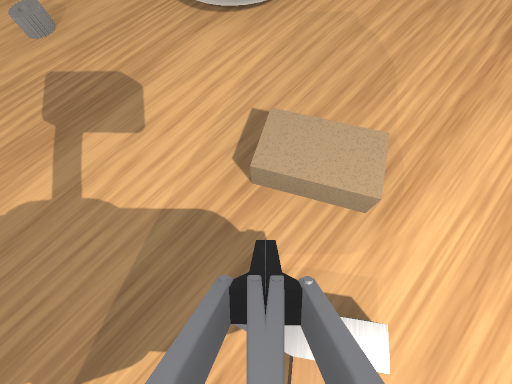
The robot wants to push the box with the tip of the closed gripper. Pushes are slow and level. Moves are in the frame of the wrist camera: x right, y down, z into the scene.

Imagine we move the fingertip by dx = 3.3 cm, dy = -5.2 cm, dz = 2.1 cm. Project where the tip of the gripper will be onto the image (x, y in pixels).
[307, 178]

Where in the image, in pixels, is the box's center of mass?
[317, 159]

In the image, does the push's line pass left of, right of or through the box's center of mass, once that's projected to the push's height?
Through it

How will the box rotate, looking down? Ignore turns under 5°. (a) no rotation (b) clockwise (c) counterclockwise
a

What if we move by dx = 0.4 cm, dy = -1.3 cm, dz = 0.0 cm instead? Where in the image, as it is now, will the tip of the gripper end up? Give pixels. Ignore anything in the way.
[270, 234]

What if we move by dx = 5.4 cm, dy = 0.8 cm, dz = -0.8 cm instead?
[350, 269]

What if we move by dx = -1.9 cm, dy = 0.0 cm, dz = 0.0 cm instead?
[237, 254]
